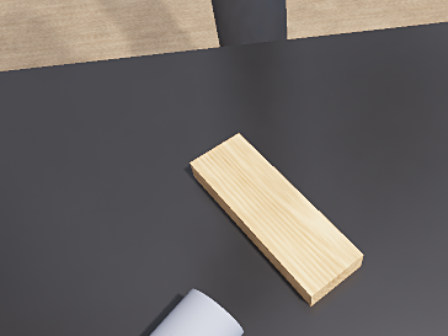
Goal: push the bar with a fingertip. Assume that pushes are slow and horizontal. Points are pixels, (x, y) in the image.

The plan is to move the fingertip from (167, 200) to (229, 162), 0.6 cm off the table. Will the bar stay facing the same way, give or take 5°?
No.
